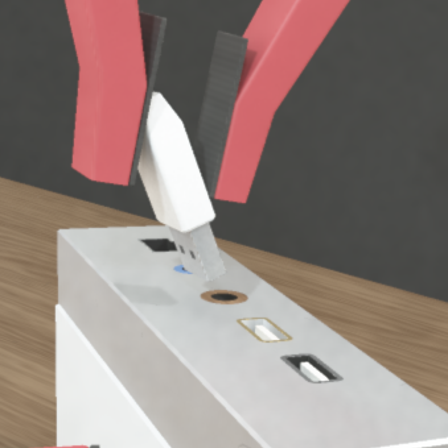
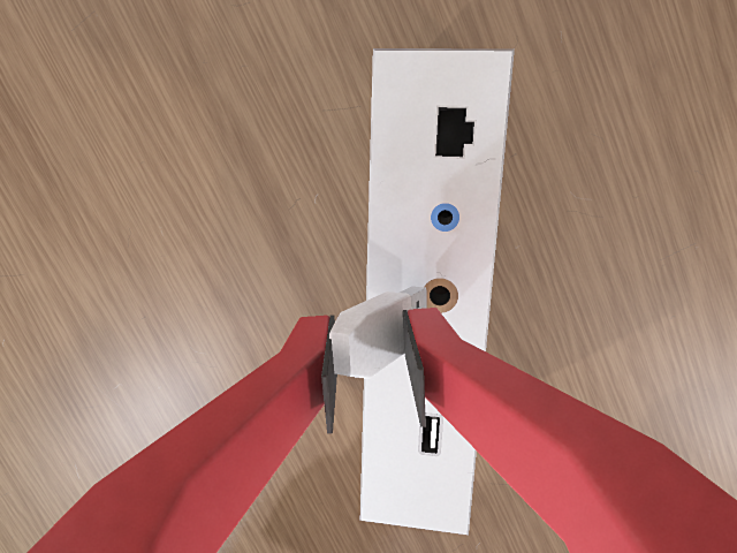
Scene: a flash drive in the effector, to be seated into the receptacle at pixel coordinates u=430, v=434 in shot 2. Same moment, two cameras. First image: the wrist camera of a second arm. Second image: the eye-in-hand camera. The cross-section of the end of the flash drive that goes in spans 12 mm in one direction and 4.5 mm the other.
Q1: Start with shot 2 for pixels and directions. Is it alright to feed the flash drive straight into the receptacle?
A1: Not yet. Tilt the flash drive's rear end 22° right, pivoting on its tip. Twist it 5° clockwise, as seen from its rear end. Shift the flash drive 7.0 mm right and 41.6 mm to the far side. Then guide it straight in.
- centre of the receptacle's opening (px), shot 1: [311, 368]
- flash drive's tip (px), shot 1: [205, 271]
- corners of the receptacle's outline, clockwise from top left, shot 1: [284, 357], [309, 355], [338, 379], [313, 381]
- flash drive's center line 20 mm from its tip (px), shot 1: [173, 183]
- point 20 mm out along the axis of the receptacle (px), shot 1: [319, 261]
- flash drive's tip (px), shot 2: [419, 308]
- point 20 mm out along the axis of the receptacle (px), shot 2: [427, 476]
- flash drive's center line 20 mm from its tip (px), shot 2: [383, 329]
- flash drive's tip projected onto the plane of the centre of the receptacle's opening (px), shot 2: [420, 301]
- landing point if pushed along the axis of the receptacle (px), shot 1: [204, 301]
